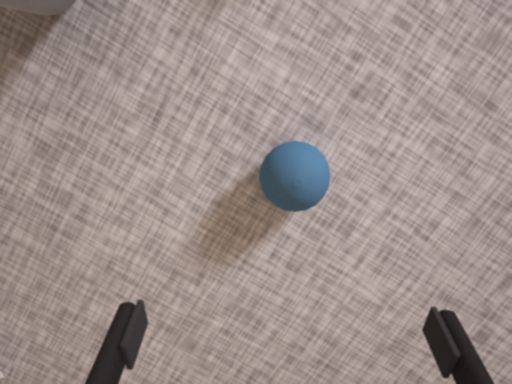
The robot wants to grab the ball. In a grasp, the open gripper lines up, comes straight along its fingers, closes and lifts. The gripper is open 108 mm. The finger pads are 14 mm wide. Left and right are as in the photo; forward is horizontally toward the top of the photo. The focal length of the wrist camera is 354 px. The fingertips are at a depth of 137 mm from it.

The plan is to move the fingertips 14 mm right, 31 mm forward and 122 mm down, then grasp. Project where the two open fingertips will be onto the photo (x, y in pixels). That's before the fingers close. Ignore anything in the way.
(218, 179) and (371, 182)

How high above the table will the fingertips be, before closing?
32 mm

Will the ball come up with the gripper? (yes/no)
yes

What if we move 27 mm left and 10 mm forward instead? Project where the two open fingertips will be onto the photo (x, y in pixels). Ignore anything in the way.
(75, 285) and (357, 292)

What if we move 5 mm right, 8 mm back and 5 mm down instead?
(162, 322) and (429, 329)

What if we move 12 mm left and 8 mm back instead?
(116, 329) and (392, 336)

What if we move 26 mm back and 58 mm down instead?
(182, 297) and (374, 302)

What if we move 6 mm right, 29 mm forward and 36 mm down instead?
(178, 215) and (408, 220)

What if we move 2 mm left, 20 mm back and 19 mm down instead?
(158, 328) and (397, 334)

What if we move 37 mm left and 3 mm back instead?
(53, 317) and (329, 324)
